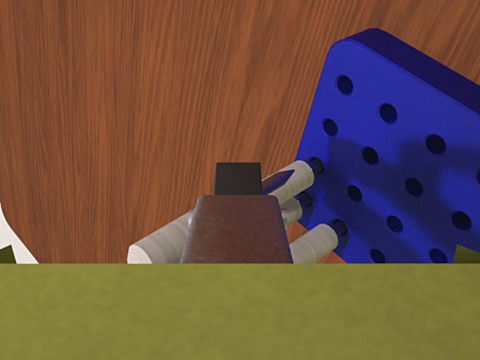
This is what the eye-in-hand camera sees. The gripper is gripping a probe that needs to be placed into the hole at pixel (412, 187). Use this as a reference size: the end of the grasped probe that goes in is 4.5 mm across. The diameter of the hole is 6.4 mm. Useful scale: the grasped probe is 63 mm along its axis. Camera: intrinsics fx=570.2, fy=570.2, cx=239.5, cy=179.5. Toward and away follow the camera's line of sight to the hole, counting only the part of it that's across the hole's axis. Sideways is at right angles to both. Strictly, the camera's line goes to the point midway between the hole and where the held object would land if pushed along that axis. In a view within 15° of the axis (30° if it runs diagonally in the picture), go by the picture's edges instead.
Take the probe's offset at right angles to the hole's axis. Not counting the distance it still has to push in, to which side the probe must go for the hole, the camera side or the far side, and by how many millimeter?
To the camera side, 11.9 mm.
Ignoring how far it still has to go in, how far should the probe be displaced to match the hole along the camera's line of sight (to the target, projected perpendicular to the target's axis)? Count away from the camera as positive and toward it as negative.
-11.9 mm
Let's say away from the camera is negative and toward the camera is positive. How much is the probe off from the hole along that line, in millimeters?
-11.9 mm
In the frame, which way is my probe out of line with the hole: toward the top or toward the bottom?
top
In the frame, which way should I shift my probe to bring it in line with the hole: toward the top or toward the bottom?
bottom
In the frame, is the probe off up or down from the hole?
up
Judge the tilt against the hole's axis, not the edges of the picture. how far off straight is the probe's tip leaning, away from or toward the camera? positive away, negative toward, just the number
+2°
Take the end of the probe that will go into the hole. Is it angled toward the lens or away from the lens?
Away from the lens
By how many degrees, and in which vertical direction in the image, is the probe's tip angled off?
2° up
